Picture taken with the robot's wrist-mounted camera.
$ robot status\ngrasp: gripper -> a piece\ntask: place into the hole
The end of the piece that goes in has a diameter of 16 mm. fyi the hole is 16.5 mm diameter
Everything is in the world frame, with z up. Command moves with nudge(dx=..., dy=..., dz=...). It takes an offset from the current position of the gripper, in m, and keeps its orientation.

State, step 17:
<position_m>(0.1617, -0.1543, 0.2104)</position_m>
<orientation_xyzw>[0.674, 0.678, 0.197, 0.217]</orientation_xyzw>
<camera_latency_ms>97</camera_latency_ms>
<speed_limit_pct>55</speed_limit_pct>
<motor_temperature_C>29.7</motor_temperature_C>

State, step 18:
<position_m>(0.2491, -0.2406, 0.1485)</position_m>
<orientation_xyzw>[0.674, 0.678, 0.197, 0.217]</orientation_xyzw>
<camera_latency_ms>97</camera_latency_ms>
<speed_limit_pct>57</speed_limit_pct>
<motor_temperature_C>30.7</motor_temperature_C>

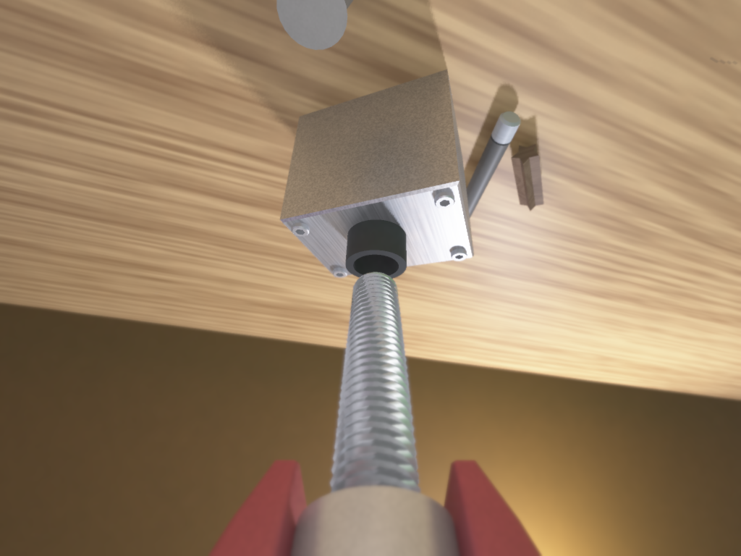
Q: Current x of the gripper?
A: 0.2491

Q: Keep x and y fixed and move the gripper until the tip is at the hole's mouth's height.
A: nudge(dx=0.0000, dy=0.0000, dz=-0.0097)
